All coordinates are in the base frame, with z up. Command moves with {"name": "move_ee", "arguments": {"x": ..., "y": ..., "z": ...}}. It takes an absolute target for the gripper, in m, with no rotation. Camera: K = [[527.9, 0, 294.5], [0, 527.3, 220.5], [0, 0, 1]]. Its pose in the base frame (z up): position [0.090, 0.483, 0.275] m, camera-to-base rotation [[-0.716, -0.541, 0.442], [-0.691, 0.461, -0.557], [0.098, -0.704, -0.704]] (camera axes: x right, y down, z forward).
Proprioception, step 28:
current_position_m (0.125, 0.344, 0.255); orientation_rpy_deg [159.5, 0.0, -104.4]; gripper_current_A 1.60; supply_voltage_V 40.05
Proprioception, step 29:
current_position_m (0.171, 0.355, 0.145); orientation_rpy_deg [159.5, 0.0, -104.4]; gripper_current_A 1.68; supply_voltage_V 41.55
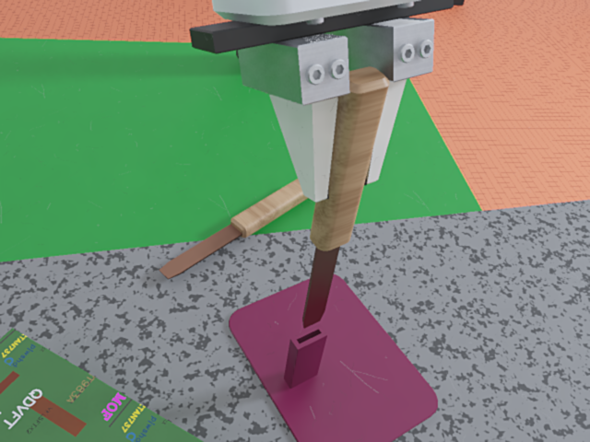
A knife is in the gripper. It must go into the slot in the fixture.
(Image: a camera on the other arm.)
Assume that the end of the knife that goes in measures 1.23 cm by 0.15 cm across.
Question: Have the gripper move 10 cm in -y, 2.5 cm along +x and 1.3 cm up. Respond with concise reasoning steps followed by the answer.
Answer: Now at (0.171, 0.355, 0.145)
Move by (0.025, -0.100, 0.013)
x: 0.171 + 0.025 = 0.196
y: 0.355 - 0.100 = 0.255
z: 0.145 + 0.013 = 0.158
Answer: {"name": "move_ee", "arguments": {"x": 0.196, "y": 0.255, "z": 0.158}}

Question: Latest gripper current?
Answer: 1.68 A
